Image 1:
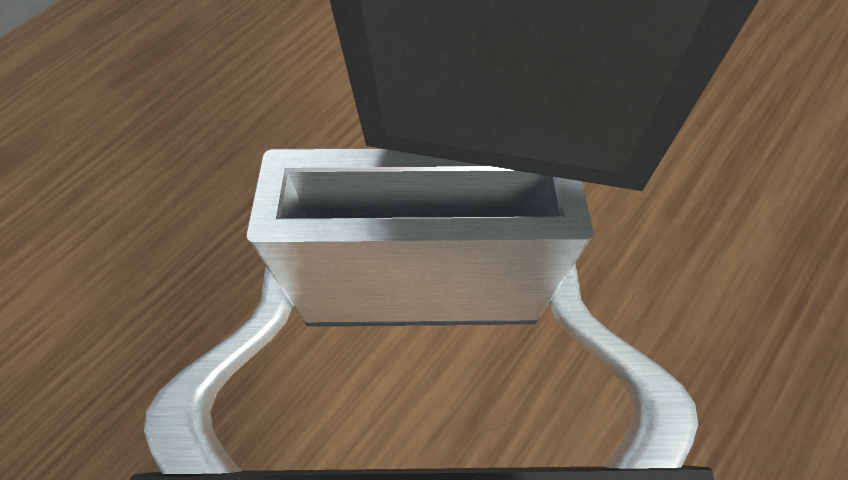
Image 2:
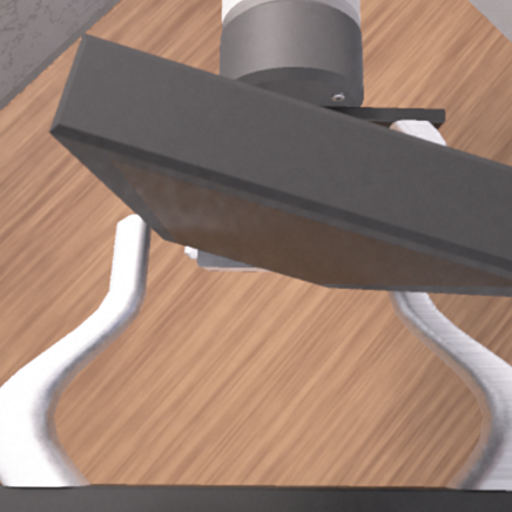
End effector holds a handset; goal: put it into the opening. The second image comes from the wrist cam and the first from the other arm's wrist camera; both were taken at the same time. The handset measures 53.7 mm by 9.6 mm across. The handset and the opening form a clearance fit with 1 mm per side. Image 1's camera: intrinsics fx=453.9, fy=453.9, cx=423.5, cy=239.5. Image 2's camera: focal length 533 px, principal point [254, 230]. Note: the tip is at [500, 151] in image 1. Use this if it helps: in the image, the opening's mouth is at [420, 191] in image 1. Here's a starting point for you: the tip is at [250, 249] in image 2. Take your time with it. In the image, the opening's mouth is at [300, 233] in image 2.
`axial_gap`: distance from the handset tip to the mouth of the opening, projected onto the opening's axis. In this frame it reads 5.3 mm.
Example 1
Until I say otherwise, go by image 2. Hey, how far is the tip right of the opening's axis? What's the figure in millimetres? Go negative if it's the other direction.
-16.3
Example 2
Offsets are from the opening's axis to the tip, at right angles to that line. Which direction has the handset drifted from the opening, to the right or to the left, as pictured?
It has drifted to the left.
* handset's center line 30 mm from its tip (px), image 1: [519, 12]
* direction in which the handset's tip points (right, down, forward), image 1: [0.06, 0.49, 0.87]
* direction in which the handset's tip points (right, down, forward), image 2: [-0.09, 0.10, 0.99]
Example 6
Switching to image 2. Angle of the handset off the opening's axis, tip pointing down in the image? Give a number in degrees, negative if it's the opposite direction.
0
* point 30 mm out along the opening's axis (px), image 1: [419, 71]
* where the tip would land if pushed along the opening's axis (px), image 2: [250, 250]
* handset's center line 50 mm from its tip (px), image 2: [267, 236]
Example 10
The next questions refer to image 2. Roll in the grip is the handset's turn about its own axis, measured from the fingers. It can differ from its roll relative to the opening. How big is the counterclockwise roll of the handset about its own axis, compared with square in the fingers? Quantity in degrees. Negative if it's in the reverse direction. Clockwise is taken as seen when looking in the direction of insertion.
-16
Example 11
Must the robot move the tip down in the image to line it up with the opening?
no
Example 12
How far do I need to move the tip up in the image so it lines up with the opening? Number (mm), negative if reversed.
5.6
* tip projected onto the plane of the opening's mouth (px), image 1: [497, 168]
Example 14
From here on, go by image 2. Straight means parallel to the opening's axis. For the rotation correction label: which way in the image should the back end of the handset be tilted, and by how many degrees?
Left, 3°
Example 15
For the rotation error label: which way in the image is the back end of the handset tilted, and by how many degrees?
Right, 3°
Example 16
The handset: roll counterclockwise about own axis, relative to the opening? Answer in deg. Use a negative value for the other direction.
-15
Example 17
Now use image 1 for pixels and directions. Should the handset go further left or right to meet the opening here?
left
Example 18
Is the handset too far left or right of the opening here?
right
